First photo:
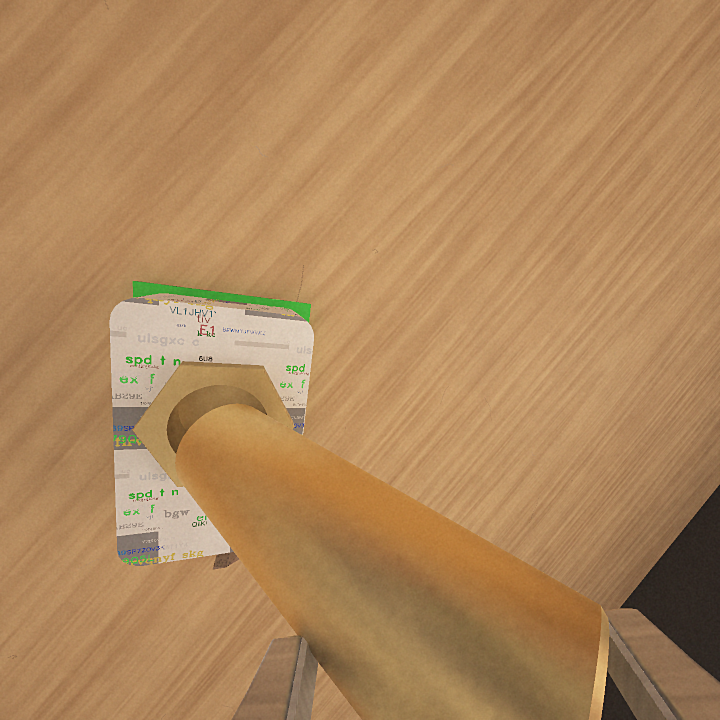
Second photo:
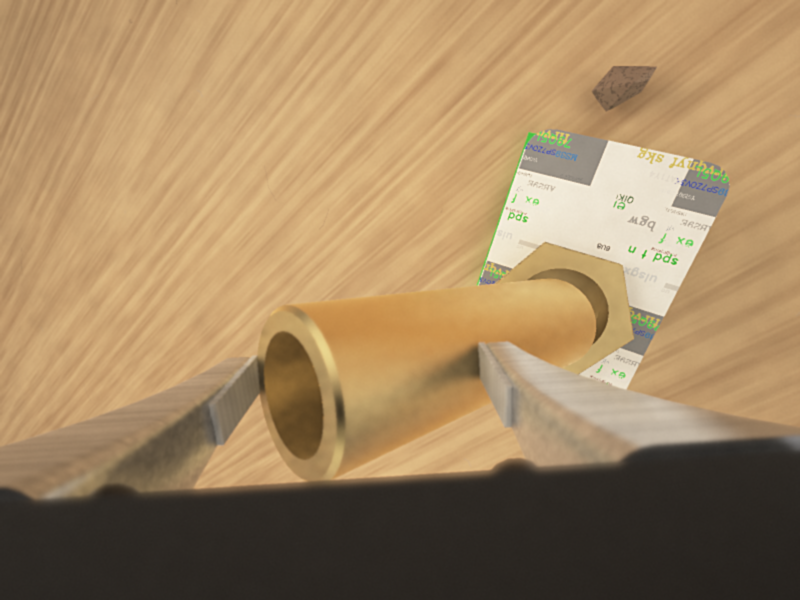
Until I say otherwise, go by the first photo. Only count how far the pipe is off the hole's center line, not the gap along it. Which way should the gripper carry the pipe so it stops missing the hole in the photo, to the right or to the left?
It should carry it to the left.
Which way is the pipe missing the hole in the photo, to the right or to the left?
It's missing it to the right.
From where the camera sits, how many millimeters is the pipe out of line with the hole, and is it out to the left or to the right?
4.4 mm, to the right
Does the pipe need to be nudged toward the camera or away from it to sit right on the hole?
Away from it
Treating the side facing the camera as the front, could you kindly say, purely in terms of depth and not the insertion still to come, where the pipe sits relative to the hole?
In front of it
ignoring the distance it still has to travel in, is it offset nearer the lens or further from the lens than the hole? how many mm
nearer the lens, 1.4 mm
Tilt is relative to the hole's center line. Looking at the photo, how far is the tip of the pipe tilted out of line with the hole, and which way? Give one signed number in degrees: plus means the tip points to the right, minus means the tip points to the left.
-27°
